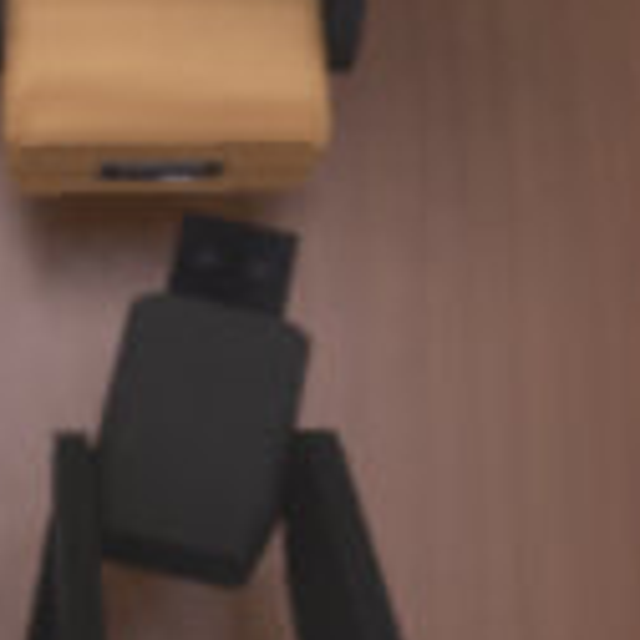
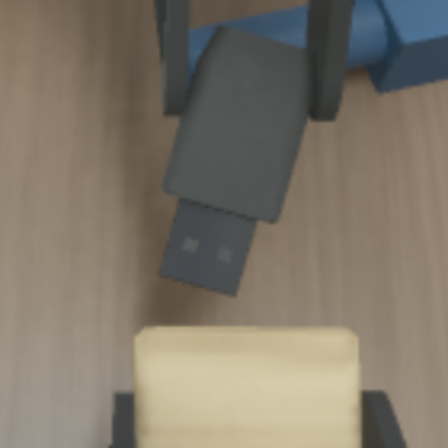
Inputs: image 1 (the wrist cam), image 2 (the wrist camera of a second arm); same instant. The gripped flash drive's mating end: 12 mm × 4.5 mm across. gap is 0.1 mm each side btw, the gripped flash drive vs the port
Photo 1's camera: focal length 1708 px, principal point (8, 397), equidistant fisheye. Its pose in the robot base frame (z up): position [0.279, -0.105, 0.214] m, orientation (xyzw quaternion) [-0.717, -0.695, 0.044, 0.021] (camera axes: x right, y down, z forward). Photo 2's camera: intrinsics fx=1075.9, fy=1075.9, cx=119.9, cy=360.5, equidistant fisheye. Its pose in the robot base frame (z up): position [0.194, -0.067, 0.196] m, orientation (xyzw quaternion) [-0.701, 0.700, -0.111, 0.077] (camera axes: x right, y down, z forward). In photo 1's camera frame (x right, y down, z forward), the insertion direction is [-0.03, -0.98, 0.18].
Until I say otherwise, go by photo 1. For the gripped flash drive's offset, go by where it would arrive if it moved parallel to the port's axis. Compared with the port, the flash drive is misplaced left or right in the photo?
Right
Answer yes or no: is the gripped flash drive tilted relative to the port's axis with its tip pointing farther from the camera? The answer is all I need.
yes
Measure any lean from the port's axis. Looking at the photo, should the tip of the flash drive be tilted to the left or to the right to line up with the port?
To the left.
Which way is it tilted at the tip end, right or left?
right
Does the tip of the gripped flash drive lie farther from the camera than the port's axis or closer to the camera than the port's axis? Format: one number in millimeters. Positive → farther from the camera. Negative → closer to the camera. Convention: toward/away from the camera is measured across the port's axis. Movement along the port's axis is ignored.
-1.6
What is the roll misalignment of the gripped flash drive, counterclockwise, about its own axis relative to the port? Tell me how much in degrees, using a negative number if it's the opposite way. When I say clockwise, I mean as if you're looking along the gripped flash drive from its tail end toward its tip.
1.2
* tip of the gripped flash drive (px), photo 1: (239, 233)
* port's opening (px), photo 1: (161, 170)
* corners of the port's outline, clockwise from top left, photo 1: (103, 164), (222, 162), (216, 176), (100, 178)
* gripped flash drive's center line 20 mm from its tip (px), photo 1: (205, 394)
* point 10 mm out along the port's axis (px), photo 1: (165, 262)
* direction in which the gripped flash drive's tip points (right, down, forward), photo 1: [0.24, -0.82, 0.52]
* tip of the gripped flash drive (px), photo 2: (196, 284)
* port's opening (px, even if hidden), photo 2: (244, 339)
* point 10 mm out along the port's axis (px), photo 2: (242, 274)
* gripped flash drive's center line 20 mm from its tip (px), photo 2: (233, 156)
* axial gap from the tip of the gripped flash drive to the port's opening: 7.7 mm
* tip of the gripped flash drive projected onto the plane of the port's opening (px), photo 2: (197, 335)
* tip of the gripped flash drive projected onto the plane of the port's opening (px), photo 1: (234, 161)
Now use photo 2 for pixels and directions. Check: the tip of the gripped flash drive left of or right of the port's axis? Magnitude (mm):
7.1 mm left
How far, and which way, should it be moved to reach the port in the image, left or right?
7.1 mm right
